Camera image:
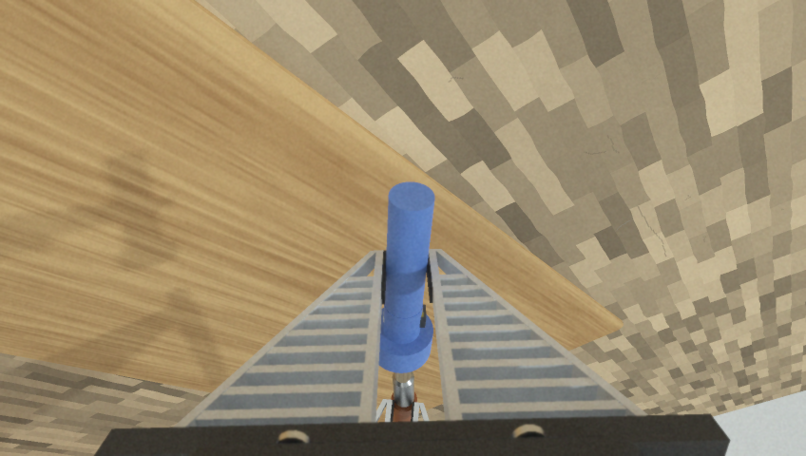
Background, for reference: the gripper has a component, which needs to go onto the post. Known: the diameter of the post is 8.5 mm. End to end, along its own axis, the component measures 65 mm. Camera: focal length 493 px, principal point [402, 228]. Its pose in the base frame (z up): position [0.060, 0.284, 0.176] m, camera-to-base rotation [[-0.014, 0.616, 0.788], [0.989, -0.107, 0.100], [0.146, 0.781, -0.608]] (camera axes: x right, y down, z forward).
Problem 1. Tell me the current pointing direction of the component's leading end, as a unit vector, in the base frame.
[0.99, -0.06, 0.16]
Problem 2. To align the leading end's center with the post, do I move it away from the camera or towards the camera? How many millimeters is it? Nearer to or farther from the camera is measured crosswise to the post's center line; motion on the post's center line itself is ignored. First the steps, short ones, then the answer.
Leading end at [400, 346], post at [403, 375]
Gap along the axis ≈ 29.1 mm
Pushed straight on, it lands at [402, 385]
Its miss has a component of 10.1 px towards the camera
Scale that way ≈ 2.46 px/mm
Offset = 10.1 / 2.46 = 4.1 mm
Final answer: away, 4.1 mm
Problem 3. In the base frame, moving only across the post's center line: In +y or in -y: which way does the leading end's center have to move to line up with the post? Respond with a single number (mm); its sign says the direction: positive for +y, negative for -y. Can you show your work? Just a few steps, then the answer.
Move right ≈ 0.5 mm, along [-0.03, 0.99, 0.10]
Move away from the camera ≈ 4.1 mm, along [0.09, 0.11, -0.99]
y: 0.5 × 0.99 + 4.1 × 0.11 = 0.9 mm
Final answer: 0.9
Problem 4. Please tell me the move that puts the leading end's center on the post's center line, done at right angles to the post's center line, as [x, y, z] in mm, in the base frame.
[0.4, 1.0, -4.0]
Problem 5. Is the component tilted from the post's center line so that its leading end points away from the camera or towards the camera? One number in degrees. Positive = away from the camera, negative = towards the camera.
-4
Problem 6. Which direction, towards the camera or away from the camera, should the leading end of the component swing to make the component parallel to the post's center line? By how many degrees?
away, 4°
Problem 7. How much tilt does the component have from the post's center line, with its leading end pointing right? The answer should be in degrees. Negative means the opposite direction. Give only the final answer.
-4
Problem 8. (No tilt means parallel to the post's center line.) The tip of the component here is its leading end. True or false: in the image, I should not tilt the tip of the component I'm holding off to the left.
True
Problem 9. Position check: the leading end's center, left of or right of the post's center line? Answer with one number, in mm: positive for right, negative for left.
-0.5
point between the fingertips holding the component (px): [406, 256]
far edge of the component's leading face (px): [399, 321]
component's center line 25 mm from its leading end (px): [403, 298]
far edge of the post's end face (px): [402, 368]
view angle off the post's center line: 27°
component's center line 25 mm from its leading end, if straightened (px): [398, 303]
